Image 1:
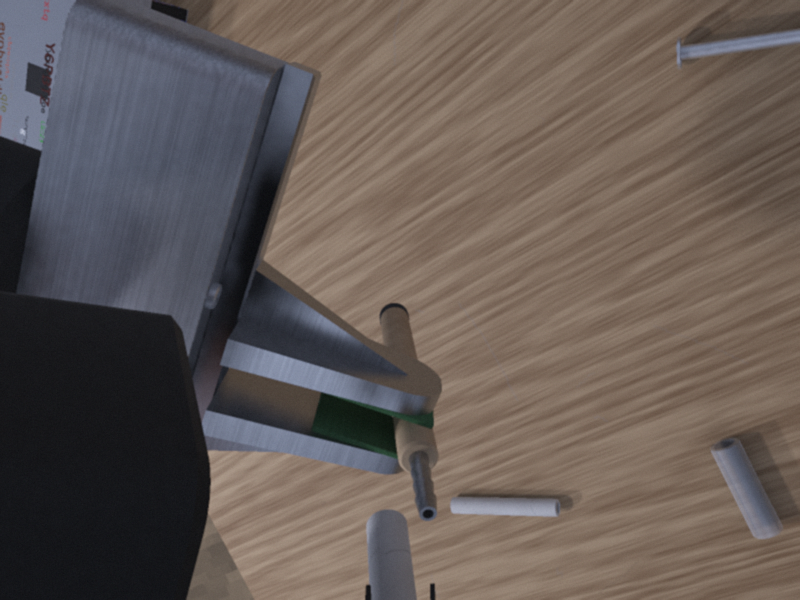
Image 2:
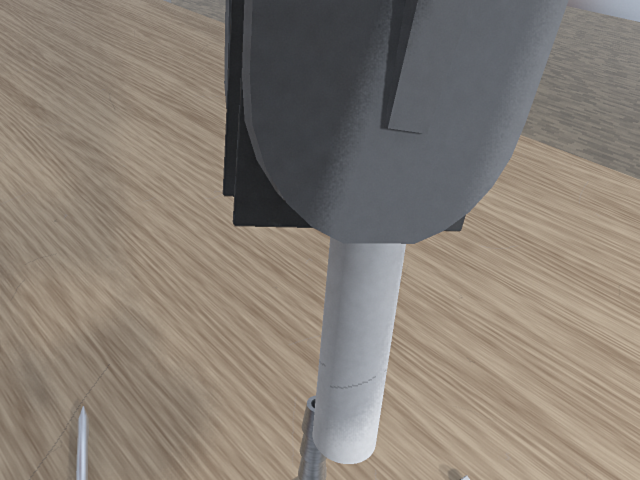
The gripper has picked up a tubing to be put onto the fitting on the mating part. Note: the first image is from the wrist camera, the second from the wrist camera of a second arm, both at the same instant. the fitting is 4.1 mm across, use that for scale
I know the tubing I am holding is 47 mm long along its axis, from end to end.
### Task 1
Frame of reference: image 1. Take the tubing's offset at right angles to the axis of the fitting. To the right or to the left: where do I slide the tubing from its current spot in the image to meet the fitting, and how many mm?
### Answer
To the right, 7 mm

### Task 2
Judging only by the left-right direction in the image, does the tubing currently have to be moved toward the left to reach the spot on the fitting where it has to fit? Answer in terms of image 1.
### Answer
No
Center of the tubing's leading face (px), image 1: (386, 524)
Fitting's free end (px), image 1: (428, 513)
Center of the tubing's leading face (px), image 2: (343, 438)
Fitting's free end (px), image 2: (318, 403)
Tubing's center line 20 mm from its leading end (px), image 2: (363, 273)
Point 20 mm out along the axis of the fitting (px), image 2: (331, 262)
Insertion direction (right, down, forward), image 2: [-0.08, 0.96, 0.27]
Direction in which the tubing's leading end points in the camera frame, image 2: [-0.08, 0.96, 0.27]
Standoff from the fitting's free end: 2 mm
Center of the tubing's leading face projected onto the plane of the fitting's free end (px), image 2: (342, 449)
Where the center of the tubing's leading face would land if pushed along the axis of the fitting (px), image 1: (386, 518)
